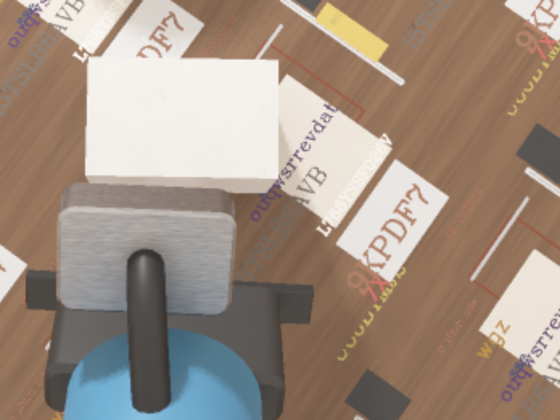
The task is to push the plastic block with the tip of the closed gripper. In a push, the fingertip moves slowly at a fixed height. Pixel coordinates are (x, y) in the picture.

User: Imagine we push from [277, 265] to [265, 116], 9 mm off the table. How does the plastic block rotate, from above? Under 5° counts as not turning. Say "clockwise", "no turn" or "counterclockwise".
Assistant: counterclockwise
